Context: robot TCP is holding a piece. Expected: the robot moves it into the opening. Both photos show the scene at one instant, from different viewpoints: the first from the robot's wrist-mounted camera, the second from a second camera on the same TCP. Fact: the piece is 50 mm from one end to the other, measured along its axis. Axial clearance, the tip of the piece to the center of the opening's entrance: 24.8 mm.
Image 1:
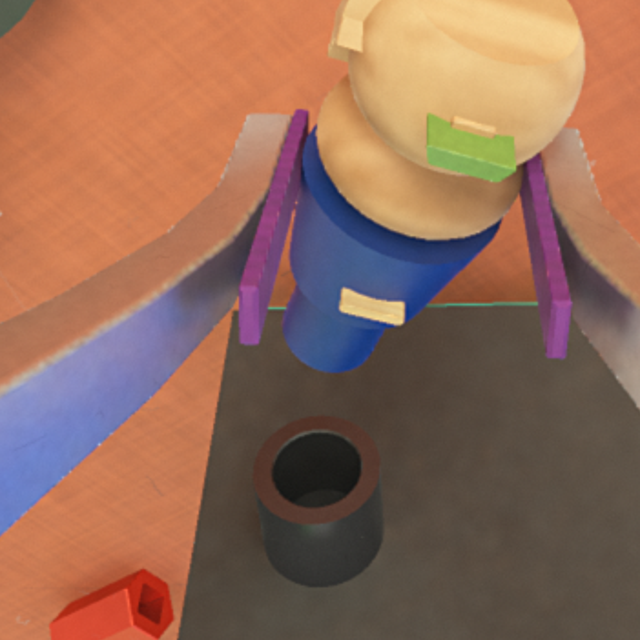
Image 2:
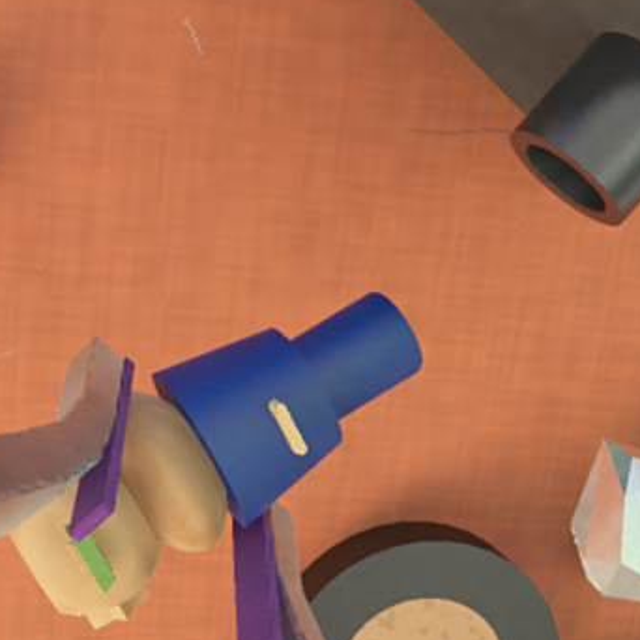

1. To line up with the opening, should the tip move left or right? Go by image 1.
Left

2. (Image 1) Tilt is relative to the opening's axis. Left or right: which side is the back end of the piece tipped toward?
Right

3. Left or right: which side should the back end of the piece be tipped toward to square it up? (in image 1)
Left

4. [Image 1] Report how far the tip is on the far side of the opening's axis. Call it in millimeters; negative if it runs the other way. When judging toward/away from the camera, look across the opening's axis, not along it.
-0.6

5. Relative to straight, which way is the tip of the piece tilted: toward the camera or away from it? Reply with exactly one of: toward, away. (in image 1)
away

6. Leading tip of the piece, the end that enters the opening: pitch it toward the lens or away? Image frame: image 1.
Toward the lens
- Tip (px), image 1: x=327, y=332
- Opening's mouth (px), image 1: x=316, y=467
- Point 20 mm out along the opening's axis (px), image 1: x=305, y=360
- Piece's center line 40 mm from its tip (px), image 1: x=453, y=82
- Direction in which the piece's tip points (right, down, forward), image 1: [-0.33, 0.70, 0.63]
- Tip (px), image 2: x=396, y=330
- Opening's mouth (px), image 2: x=564, y=179
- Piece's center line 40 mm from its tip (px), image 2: x=100, y=510
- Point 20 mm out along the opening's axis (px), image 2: x=441, y=315
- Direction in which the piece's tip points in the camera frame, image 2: [0.85, -0.52, 0.05]
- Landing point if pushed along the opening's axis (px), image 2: x=548, y=161
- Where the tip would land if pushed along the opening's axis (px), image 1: x=339, y=468
